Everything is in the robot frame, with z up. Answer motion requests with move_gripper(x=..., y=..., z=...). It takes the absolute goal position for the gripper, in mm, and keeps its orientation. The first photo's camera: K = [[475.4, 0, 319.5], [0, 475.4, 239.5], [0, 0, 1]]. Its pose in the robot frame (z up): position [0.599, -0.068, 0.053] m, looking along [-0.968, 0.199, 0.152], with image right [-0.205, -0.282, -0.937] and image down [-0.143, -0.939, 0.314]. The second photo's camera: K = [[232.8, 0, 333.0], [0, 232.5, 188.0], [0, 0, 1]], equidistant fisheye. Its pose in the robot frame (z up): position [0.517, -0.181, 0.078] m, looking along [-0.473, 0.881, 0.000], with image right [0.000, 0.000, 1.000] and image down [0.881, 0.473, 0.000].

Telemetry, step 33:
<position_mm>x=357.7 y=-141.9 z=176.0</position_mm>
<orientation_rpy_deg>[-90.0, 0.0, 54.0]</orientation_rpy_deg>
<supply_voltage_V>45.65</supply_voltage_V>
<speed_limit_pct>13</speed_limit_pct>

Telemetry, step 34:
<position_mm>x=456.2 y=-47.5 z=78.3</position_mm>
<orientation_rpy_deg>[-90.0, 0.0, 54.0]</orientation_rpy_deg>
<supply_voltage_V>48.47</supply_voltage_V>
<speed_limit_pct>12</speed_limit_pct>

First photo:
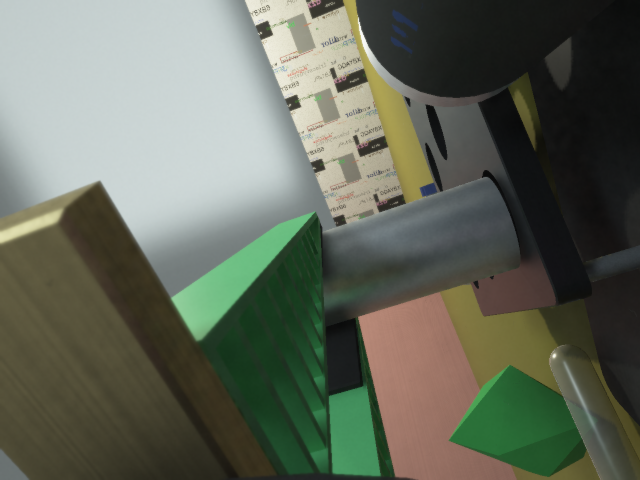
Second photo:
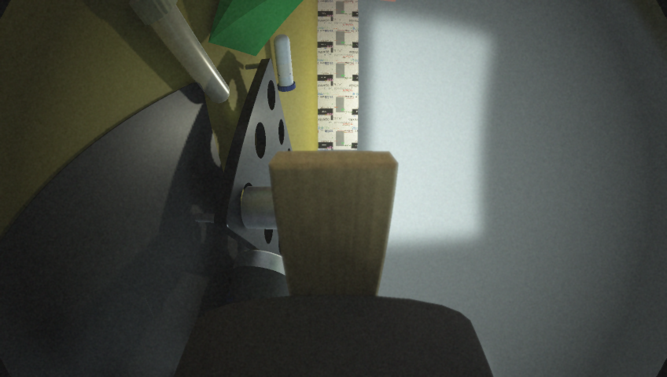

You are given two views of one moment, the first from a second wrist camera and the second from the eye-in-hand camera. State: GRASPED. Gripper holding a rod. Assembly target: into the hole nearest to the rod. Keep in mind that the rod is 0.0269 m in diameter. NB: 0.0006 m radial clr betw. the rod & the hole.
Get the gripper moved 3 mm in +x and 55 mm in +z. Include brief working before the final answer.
Now at x=456.2 y=-47.5 z=78.3
Move by x=3.0 y=0.0 z=55.0
x: 456.2 + 3.0 = 459.2
y: -47.5 + 0.0 = -47.5
z: 78.3 + 55.0 = 133.3
=> move_gripper(x=459.2, y=-47.5, z=133.3)

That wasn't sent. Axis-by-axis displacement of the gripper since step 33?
x=98.5 y=94.4 z=-97.7
